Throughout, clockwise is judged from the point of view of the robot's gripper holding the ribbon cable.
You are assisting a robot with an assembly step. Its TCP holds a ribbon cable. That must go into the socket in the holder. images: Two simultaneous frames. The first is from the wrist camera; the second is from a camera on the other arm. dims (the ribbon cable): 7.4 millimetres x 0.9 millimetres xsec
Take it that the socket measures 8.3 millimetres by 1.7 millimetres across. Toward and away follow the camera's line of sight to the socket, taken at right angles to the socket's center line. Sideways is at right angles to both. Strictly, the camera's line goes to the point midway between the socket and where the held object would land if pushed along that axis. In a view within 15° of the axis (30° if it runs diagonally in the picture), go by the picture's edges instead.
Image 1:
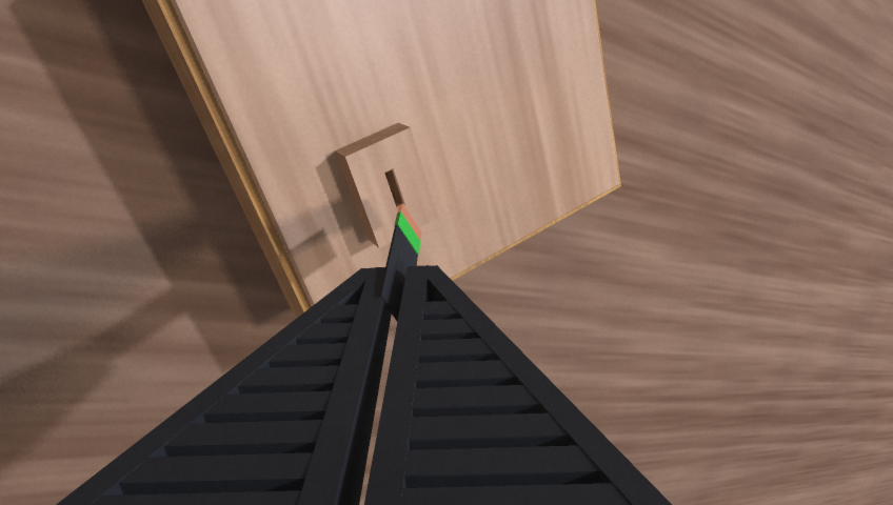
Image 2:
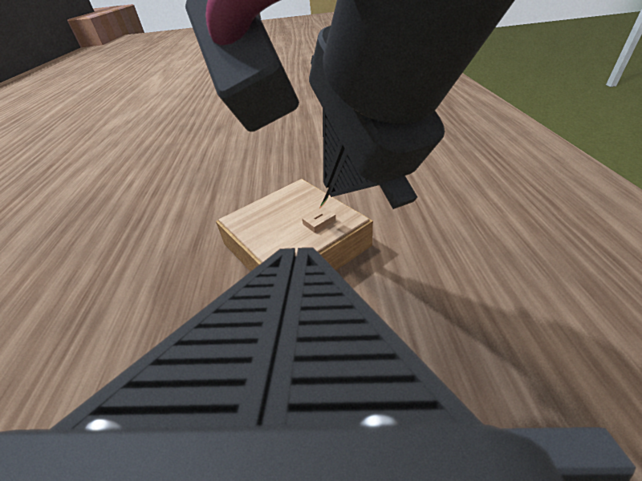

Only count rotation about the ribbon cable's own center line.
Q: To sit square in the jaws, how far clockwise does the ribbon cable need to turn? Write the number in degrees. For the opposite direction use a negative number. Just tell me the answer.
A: 26.8
